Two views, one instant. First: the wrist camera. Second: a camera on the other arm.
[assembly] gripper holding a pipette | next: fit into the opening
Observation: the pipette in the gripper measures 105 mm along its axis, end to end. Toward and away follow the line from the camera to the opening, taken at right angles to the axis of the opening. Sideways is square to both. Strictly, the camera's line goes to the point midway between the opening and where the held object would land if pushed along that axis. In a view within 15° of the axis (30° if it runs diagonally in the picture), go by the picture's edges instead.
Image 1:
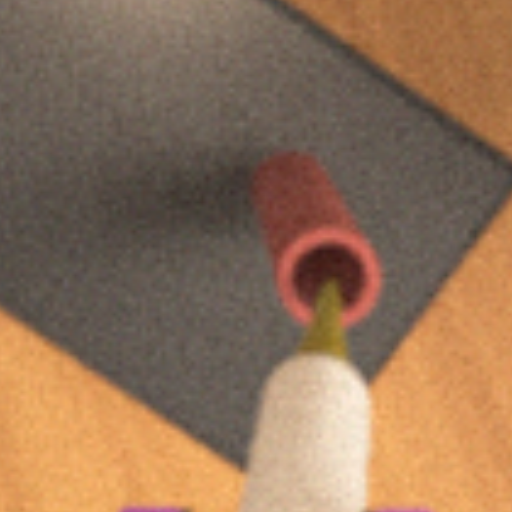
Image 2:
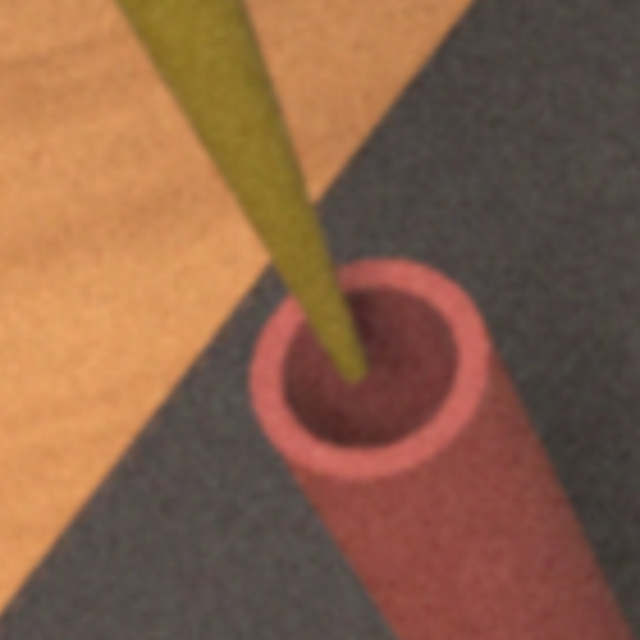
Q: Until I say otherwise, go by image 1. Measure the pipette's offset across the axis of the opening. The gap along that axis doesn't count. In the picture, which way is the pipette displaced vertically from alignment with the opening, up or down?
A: Down
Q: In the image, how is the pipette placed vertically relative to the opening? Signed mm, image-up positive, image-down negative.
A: -0.7 mm
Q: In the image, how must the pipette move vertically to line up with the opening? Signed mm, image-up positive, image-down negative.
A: +0.7 mm
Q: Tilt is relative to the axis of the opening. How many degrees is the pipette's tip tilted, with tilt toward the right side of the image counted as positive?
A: 8°
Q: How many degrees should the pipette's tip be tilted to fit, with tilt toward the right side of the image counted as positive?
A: -8°
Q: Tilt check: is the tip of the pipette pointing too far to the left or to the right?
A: right
